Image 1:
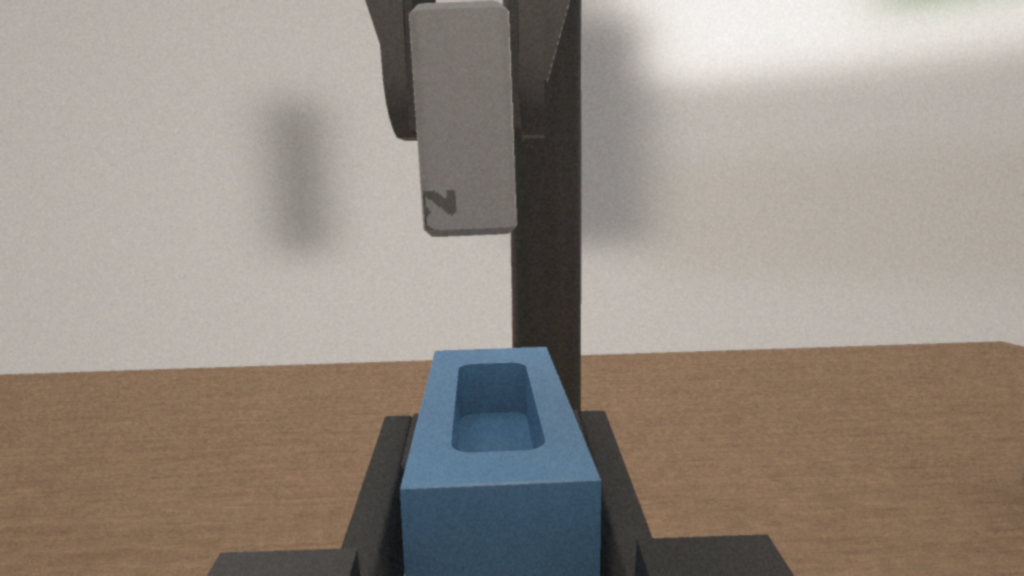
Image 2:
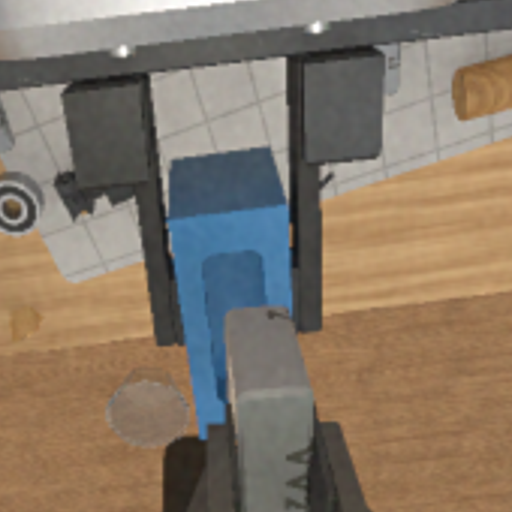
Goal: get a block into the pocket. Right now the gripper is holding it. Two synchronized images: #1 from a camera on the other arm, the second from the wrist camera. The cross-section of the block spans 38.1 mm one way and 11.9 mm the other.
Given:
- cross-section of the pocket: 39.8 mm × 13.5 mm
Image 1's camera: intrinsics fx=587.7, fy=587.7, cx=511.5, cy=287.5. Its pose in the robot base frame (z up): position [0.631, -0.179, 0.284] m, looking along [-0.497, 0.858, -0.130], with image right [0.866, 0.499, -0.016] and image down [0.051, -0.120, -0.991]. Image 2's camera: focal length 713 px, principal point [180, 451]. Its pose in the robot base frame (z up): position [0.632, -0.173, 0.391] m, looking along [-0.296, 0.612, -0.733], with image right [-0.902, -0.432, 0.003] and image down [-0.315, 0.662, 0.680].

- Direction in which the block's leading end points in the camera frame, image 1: [0.04, 0.98, 0.18]
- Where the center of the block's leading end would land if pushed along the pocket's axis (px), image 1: [481, 408]
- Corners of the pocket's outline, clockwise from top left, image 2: [199, 256], [262, 248], [272, 399], [217, 405]
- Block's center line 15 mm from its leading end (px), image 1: [471, 124]
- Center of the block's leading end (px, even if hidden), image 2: [258, 392]
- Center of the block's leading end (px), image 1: [476, 224]

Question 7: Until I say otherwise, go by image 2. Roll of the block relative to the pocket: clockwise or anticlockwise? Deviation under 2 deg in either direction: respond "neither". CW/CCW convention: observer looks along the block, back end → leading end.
Clockwise

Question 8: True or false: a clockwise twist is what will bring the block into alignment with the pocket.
False
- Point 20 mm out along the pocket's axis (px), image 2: [244, 381]
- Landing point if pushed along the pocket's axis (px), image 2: [247, 315]

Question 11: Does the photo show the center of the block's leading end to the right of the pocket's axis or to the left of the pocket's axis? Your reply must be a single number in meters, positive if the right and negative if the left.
+0.0024

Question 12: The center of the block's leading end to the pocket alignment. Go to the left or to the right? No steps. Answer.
Left
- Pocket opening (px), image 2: [238, 332]
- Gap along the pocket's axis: 0.0302 m
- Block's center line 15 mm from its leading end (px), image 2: [267, 440]
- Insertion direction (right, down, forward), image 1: [0.02, 0.98, 0.18]

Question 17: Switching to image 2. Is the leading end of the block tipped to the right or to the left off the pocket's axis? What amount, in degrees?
1 deg left

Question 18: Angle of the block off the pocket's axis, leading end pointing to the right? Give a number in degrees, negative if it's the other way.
-1
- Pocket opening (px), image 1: [494, 398]

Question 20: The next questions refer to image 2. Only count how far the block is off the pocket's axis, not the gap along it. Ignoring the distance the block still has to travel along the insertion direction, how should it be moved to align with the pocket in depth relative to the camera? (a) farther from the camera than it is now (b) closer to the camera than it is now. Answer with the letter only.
a

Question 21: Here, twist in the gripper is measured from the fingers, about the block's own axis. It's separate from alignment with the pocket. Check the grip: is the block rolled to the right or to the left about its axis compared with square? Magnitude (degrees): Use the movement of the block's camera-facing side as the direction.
3 deg left
